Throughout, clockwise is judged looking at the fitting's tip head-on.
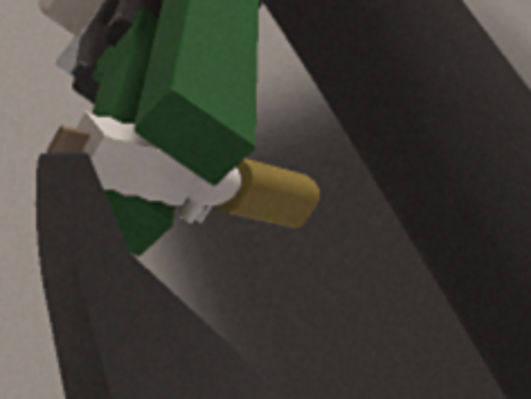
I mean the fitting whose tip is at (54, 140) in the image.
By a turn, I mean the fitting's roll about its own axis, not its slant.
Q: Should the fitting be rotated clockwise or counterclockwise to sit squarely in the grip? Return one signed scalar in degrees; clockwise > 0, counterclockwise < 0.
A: 16

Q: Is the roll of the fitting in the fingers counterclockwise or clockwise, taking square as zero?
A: Counterclockwise
